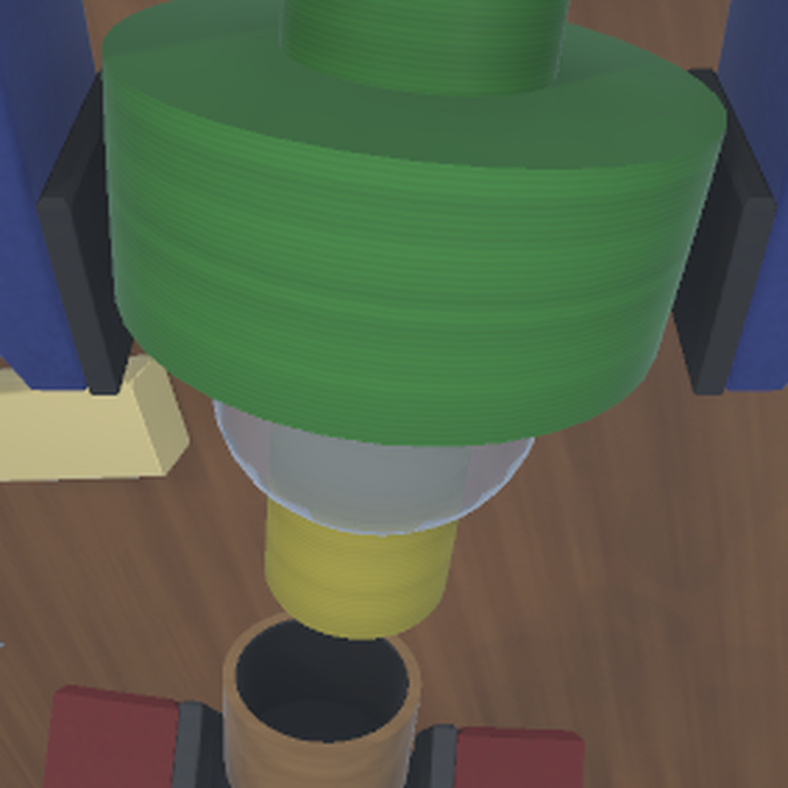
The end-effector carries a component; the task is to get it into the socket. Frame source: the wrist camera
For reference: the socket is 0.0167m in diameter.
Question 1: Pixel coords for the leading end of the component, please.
(354, 576)

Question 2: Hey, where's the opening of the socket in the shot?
(322, 676)

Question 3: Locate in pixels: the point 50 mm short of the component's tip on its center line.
(422, 21)

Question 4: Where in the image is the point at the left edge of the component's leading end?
(269, 567)

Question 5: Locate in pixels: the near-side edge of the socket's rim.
(316, 740)

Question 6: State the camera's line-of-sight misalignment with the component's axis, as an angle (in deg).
46°

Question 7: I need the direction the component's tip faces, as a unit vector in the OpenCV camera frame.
[-0.11, 0.86, 0.49]

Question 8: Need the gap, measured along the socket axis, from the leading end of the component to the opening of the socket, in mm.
13.6 mm

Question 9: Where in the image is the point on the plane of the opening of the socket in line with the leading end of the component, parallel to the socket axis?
(345, 676)

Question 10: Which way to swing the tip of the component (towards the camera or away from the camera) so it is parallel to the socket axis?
Towards

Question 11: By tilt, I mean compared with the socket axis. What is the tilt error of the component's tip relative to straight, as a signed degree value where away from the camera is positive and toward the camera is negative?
+2°

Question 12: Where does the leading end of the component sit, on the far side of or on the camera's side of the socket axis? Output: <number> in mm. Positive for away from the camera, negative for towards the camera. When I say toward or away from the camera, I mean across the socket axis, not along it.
0.2

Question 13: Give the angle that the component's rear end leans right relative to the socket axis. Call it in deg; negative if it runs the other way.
1
